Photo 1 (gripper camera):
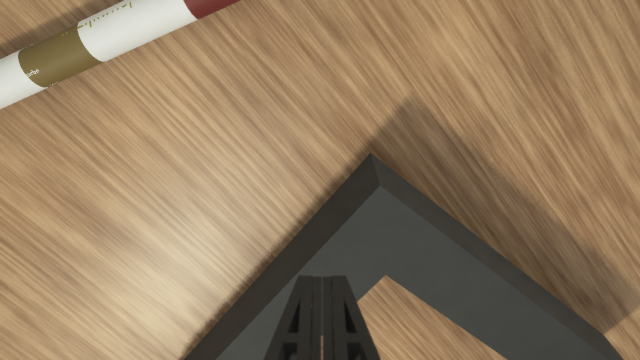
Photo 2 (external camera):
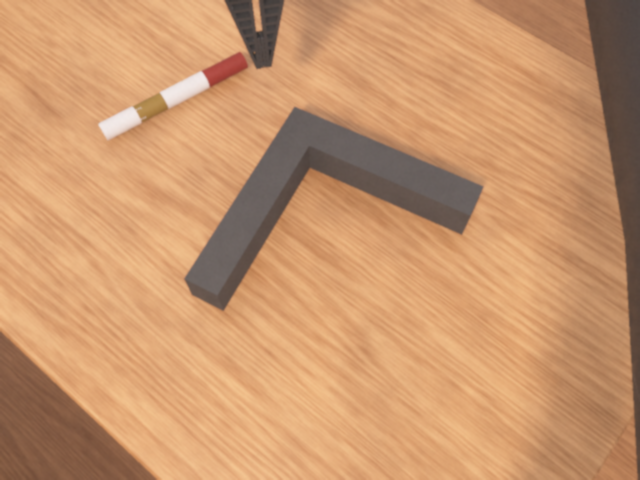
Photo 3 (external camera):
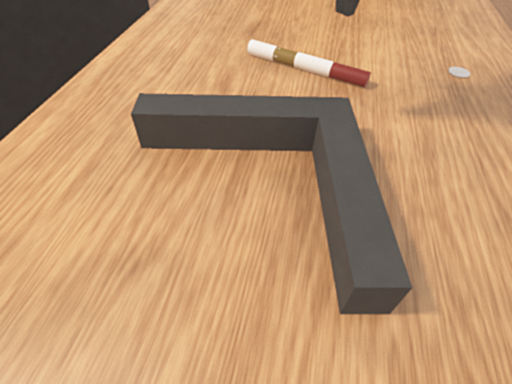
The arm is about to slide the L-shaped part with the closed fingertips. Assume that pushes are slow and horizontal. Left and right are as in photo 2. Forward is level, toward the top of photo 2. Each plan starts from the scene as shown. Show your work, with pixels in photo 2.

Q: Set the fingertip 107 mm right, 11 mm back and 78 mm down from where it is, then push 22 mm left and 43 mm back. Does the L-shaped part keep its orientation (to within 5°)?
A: Center of mass: (320, 192)
Path: (397, 135) to (372, 179)
Looking along the push, its line passes 32 mm left of the center of mass.
Pushing on the left turns it clockwise.
Answer: No

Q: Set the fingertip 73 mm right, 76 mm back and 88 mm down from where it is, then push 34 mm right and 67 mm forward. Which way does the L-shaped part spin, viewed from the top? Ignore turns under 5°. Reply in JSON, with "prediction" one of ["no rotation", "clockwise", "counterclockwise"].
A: Center of mass: (320, 192)
Path: (358, 209) to (397, 139)
Looking along the push, its line passes 32 mm right of the center of mass.
Pushing on the right turns it counterclockwise.
Answer: {"prediction": "counterclockwise"}
